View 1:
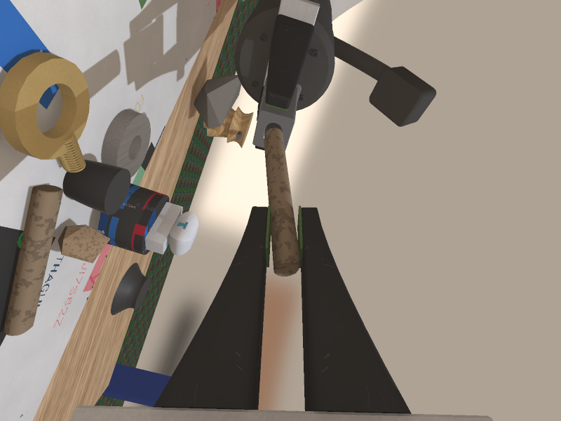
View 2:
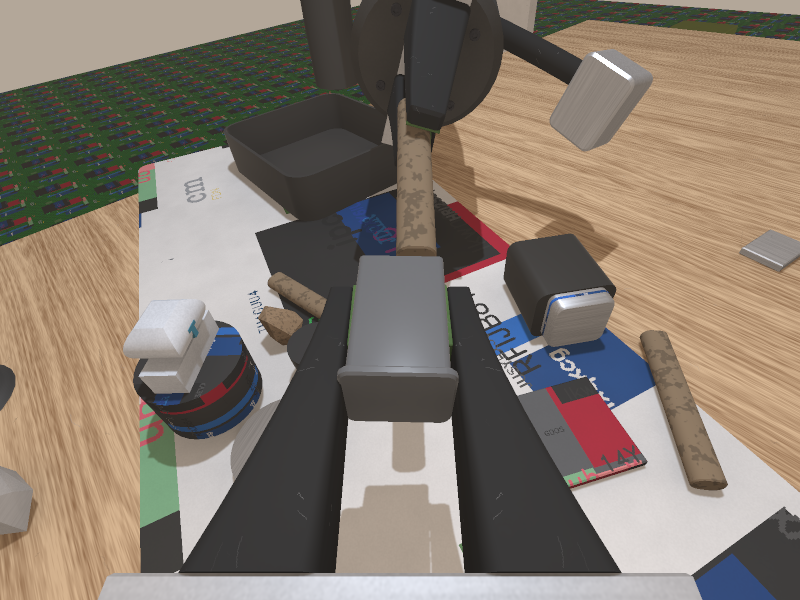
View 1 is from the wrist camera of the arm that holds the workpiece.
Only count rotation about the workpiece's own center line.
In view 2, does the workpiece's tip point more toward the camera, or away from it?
Toward

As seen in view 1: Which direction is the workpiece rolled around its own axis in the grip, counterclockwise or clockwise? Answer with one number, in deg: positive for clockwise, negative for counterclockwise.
12

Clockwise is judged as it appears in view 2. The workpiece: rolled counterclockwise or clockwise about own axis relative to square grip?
Counterclockwise
